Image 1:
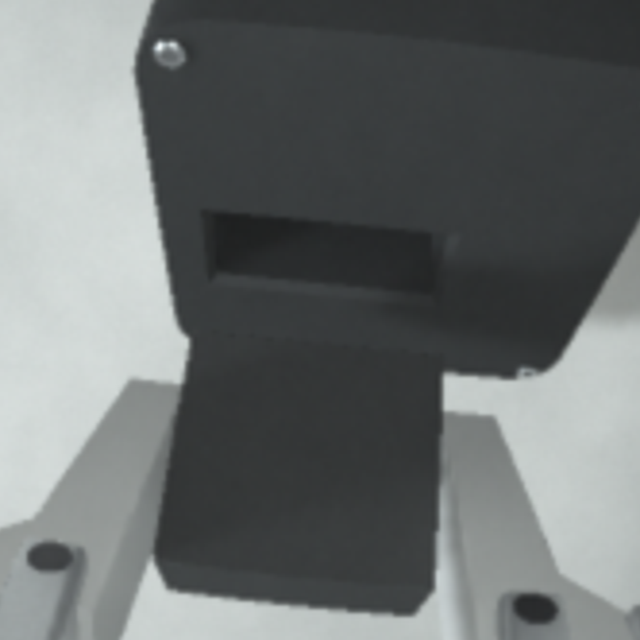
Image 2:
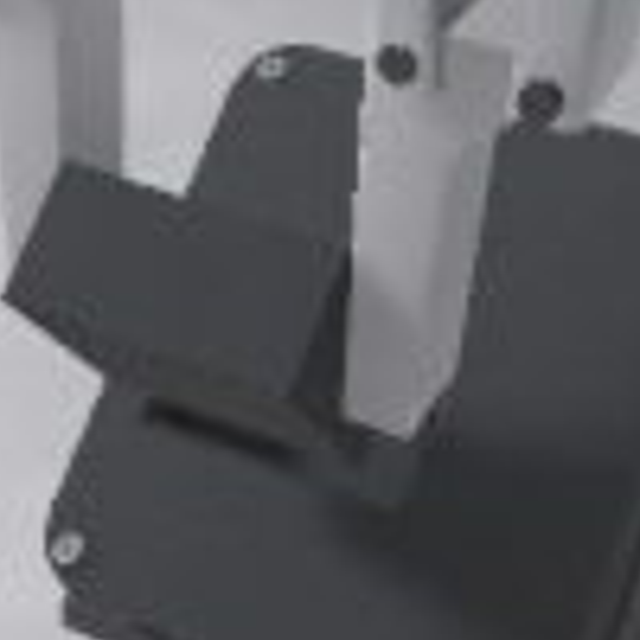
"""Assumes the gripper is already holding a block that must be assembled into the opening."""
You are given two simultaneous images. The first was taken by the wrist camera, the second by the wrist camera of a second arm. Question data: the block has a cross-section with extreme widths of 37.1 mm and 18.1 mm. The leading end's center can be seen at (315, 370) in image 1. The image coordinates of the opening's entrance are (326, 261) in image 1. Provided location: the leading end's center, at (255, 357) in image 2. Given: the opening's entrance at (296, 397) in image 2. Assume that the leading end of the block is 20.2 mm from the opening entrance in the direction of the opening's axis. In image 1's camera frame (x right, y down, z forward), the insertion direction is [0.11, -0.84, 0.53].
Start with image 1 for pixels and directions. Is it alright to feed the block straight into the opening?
Yes. It's lined up and straight, so slide it straight in.
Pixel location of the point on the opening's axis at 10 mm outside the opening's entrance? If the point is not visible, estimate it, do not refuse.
(321, 313)
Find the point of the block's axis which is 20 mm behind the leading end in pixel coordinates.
(302, 493)
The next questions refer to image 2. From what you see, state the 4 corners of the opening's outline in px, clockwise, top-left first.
(202, 294), (447, 377), (397, 507), (150, 417)
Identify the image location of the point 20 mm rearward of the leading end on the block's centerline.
(209, 312)
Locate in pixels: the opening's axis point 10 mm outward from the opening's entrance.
(277, 378)
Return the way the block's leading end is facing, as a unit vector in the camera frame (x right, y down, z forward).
[0.27, 0.35, 0.90]
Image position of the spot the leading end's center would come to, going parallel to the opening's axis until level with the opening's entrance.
(295, 397)
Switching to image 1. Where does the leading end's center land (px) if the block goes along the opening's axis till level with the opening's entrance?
(326, 261)
